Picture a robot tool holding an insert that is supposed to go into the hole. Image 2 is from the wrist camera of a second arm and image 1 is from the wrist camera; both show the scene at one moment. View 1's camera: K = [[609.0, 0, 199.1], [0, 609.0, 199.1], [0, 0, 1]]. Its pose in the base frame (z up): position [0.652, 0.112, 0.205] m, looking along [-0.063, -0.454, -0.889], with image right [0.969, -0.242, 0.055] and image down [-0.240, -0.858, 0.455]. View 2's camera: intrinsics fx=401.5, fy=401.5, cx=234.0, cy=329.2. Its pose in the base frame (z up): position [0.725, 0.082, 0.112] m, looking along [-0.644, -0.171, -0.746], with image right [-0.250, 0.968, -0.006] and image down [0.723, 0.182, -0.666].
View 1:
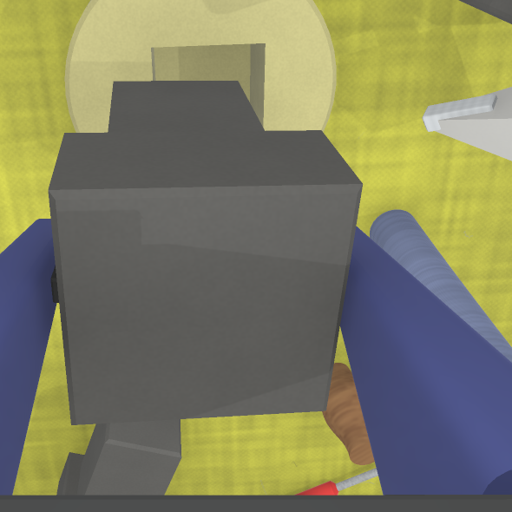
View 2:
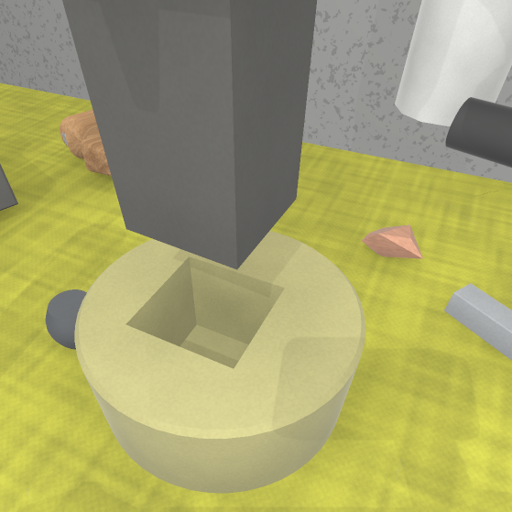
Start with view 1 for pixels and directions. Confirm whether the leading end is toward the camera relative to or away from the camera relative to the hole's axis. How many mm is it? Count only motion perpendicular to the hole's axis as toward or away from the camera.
away, 1.8 mm
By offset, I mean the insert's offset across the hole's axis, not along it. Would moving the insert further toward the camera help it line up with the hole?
Yes
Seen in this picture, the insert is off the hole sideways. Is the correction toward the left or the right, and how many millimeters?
Toward the right, 10.7 mm
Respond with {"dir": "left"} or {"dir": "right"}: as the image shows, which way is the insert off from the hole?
{"dir": "left"}
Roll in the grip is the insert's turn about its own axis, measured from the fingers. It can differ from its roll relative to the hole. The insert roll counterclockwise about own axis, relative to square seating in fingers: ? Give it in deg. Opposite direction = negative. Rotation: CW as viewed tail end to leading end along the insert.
0
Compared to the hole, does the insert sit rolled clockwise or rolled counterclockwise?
clockwise
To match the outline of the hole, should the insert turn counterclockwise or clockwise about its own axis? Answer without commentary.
counterclockwise
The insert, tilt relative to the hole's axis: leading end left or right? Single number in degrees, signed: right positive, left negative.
-2
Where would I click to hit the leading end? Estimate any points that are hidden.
(175,137)
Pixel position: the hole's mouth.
(209,100)
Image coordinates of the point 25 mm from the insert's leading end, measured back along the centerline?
(182,177)
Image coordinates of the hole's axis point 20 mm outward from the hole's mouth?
(214,124)
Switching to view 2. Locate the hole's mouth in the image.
(208,305)
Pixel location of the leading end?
(214,217)
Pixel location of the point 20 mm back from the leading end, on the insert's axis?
(208,138)
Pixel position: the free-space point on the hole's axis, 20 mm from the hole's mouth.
(203,246)
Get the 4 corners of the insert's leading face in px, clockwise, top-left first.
(134,231), (197,177), (289,203), (235,268)
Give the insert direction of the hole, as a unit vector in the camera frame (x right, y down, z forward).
[0.01, 0.67, 0.75]
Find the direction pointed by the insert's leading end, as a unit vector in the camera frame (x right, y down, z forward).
[0.03, 0.64, 0.77]
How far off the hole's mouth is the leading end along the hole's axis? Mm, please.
21.0 mm
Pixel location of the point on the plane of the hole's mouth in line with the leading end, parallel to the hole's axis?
(217,279)
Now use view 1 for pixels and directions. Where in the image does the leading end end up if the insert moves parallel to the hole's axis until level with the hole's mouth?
(174,111)
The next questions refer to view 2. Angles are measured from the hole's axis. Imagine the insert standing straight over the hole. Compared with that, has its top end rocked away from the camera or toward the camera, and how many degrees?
Toward the camera, 2 degrees.
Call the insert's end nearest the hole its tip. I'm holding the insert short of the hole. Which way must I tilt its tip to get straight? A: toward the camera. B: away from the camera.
A
